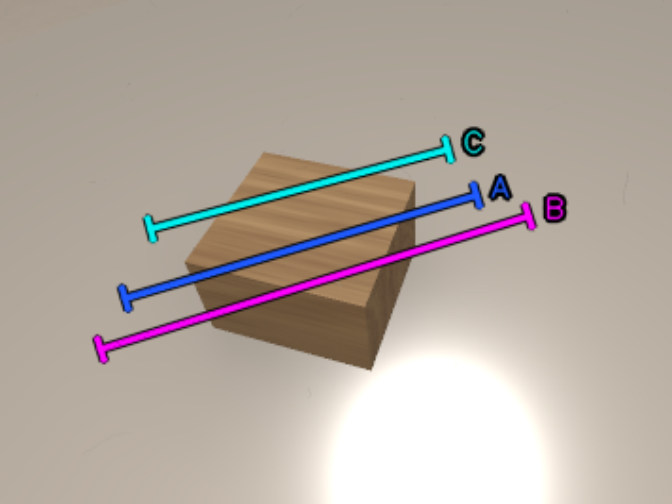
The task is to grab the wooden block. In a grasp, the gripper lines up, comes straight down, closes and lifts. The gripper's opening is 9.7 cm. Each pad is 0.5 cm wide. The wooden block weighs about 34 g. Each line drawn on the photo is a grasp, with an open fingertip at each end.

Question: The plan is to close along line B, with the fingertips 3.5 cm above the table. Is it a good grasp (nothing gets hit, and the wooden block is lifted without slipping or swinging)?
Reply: No.
